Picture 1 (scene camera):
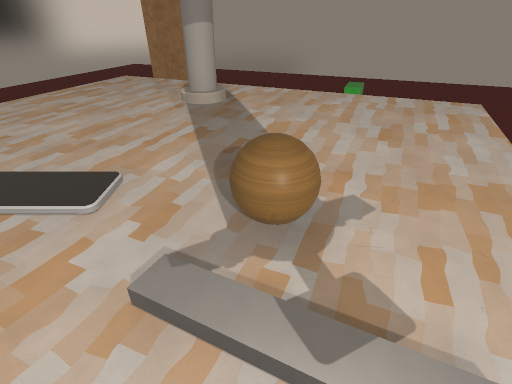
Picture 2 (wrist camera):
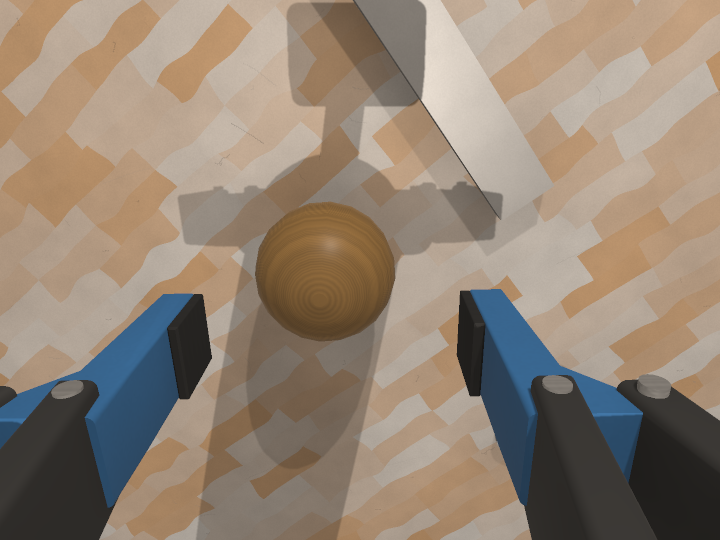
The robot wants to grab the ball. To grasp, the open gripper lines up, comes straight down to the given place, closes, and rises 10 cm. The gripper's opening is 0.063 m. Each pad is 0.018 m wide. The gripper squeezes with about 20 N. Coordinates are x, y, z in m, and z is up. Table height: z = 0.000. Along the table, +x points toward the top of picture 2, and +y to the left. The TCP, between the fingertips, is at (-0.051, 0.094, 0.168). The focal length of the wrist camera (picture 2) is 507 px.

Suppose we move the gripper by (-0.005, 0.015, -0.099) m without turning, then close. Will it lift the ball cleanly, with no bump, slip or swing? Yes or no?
No
